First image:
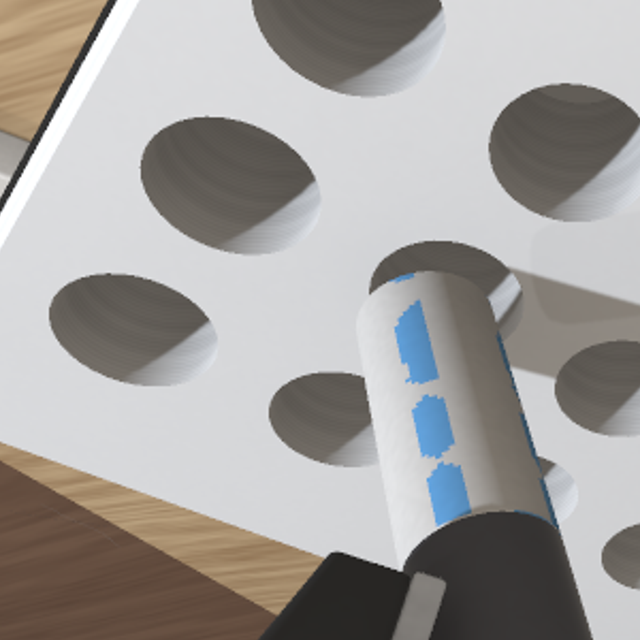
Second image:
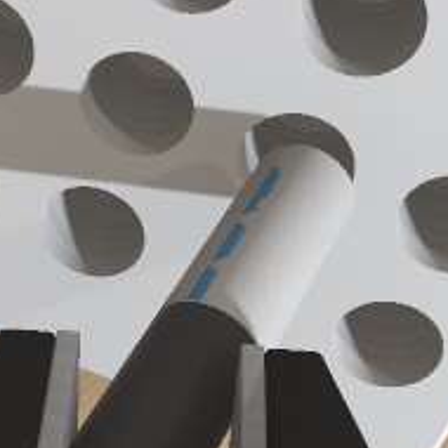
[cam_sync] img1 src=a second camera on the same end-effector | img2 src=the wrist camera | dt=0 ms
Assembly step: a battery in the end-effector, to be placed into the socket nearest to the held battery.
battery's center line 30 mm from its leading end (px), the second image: (185, 381)
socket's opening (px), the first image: (447, 300)
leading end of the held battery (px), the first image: (425, 321)
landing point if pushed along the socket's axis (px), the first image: (430, 293)

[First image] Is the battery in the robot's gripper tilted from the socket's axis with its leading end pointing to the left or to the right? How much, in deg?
left, 14°
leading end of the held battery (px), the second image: (306, 185)
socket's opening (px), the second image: (295, 164)
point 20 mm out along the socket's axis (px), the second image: (270, 276)
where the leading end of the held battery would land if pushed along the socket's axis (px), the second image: (309, 168)

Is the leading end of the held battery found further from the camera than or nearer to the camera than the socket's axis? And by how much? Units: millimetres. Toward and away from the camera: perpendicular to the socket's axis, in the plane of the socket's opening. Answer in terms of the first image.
nearer, 0.4 mm

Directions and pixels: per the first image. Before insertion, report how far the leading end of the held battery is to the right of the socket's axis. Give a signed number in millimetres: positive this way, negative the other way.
-1.4

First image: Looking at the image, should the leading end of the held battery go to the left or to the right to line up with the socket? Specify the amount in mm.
right, 1.4 mm
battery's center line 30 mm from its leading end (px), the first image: (498, 620)
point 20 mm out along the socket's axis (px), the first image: (420, 484)

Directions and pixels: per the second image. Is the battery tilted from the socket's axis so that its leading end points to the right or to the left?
right

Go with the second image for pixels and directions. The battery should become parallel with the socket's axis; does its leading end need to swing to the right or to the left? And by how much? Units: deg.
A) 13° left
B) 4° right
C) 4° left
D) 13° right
A
